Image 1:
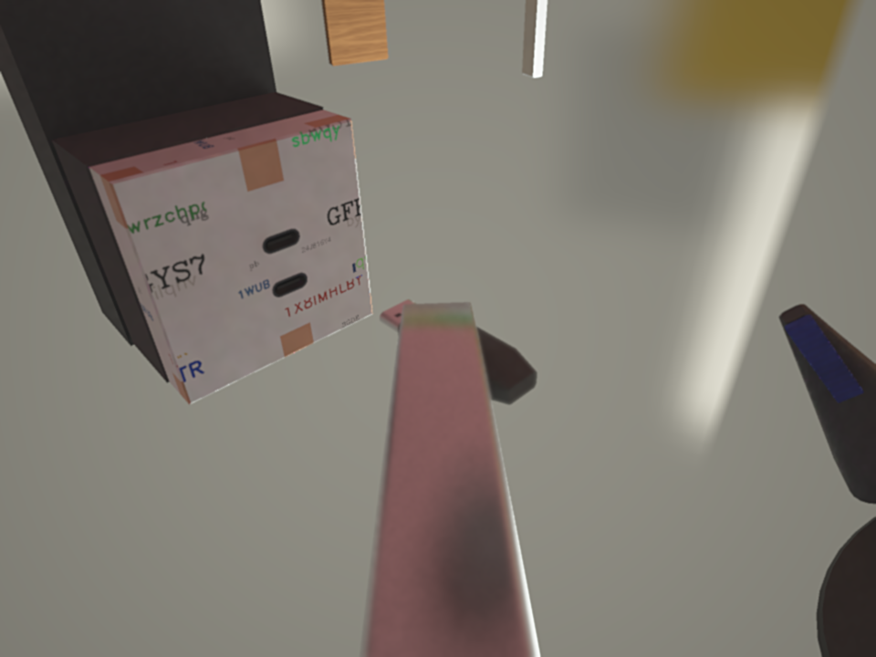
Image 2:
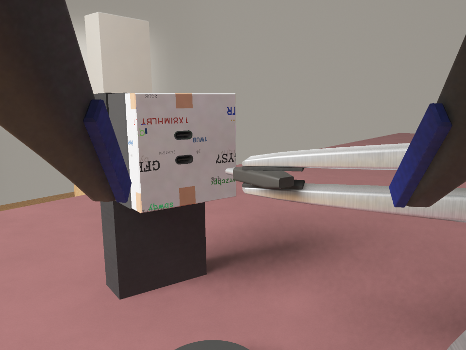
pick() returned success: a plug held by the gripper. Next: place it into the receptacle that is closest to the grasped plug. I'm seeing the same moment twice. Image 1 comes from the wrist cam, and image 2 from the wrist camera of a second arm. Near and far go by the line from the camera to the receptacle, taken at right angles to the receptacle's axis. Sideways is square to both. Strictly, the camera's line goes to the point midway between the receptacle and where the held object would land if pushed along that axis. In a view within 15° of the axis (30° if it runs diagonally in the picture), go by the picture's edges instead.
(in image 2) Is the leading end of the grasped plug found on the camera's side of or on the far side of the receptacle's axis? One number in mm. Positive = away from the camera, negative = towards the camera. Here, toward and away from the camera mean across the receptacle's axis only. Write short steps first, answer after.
Image 2: tip at (233, 170), receptacle at (184, 159)
Image 1: tip at (395, 310), receptacle at (281, 241)
Let g be the gap along the axis, d the offset away from image 2's camera, and s the offset downward in image 2
s ≈ 0.0 mm
In image 2 it looks 20.9 mm out along the axis: 0.48 g + 0.88 d = 20.9
In image 1 it looks 25.3 mm out along the axis: 0.58 g - 0.7 d - 0.42 s = 25.3
Solving: g = 43.6 mm, d = 0.0 mm
Final answer: 0.0

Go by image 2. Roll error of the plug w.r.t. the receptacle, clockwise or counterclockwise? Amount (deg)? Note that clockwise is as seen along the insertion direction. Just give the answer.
0°

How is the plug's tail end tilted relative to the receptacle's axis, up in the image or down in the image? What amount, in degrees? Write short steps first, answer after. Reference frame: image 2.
Tip at (233, 170)
30 mm back along its center line: (280, 180)
If it were straight, that would be at (280, 180)
The difference has a component of 0.0 px down in the image
At about 2.78 px/mm, that's 0.0 / 2.78 = 0.0 mm
Its tail end leans asin(0.0 / 30) = 0° that way
Final answer: 0°

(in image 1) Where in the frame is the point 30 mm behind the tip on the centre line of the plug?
(508, 379)

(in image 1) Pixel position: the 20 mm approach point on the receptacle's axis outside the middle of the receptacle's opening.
(327, 269)

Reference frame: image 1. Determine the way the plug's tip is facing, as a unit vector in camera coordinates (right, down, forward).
[-0.68, -0.41, 0.61]

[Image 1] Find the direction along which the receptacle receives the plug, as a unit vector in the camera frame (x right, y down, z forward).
[-0.68, -0.41, 0.61]

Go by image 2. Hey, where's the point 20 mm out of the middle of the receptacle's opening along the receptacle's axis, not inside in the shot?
(204, 164)

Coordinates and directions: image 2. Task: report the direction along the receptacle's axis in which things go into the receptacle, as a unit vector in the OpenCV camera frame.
[-0.57, -0.14, 0.81]

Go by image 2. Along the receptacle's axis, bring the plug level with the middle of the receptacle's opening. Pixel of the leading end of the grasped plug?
(184, 159)

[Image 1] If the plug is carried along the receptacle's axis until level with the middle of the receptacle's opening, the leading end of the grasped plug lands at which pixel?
(281, 241)
